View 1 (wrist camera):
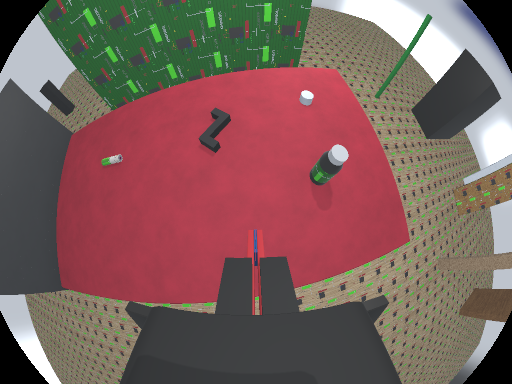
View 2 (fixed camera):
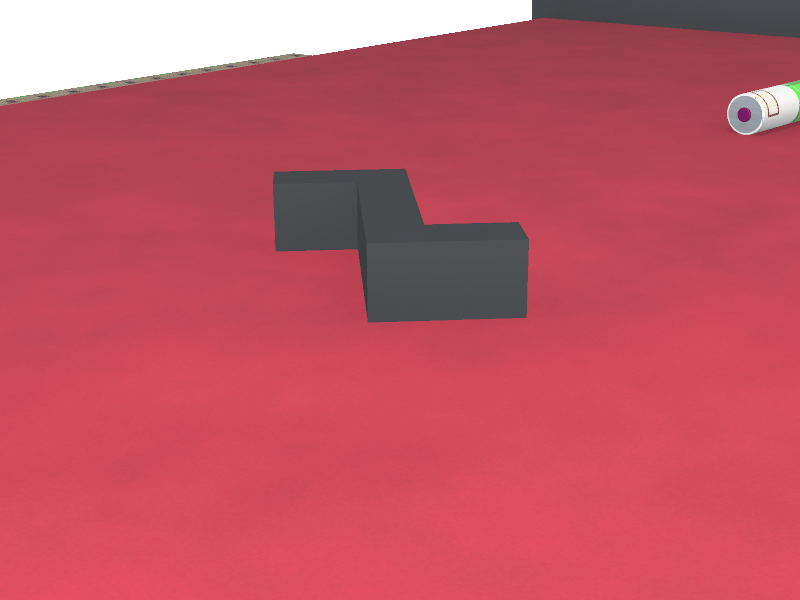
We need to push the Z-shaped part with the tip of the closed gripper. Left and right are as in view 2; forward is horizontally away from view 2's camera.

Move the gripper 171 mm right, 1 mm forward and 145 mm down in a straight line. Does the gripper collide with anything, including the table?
No
